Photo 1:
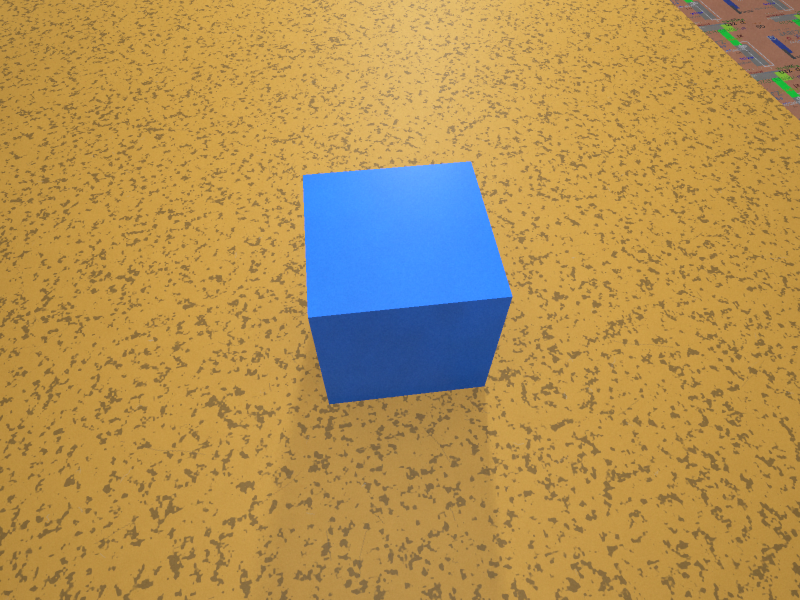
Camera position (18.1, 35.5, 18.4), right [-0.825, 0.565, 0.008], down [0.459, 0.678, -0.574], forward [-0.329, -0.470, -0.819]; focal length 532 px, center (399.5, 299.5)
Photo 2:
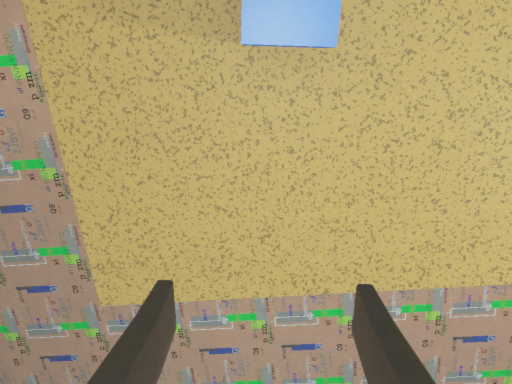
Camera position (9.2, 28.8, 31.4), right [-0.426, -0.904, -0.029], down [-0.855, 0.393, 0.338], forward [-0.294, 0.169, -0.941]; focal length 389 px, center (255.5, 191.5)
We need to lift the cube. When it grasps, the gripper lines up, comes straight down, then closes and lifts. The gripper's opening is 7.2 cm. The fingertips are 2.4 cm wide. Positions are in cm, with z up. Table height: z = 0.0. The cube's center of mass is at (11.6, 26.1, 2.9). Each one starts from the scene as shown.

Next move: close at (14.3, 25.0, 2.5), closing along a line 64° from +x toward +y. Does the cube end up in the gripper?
Yes.

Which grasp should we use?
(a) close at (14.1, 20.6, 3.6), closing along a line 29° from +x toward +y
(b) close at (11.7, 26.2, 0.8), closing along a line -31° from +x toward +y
(b)

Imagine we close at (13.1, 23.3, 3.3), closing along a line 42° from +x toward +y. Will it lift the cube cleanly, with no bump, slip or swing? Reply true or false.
false

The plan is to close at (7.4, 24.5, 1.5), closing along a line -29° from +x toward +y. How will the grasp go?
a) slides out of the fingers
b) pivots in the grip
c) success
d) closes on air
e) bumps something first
e

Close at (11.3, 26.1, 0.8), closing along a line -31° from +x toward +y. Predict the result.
It's held firmly, and lifts cleanly.

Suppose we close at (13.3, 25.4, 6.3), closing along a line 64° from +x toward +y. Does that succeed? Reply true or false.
false

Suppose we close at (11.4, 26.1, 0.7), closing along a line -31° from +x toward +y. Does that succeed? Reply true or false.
true

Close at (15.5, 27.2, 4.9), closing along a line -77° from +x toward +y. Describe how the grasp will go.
It slips out as the fingers close.

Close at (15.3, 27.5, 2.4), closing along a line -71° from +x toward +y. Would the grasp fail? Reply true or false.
true

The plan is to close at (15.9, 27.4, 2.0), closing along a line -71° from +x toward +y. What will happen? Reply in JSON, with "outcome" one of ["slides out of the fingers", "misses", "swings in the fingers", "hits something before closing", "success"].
{"outcome": "slides out of the fingers"}

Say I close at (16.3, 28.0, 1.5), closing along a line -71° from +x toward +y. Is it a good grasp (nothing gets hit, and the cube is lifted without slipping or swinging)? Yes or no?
No
